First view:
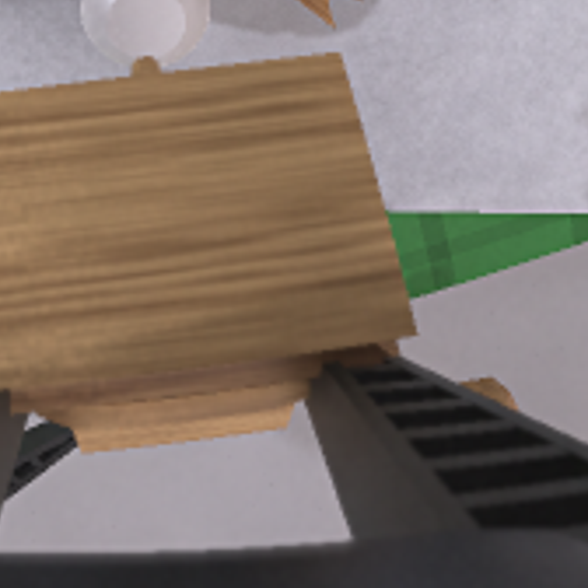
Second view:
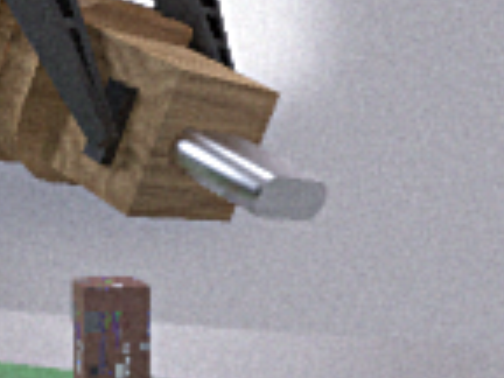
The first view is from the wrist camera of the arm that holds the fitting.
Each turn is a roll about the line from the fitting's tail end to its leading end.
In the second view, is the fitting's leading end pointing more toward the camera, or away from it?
toward
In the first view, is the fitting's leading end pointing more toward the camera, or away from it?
away
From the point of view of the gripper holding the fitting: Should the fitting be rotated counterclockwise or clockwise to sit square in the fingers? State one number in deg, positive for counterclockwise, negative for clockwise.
-5.0
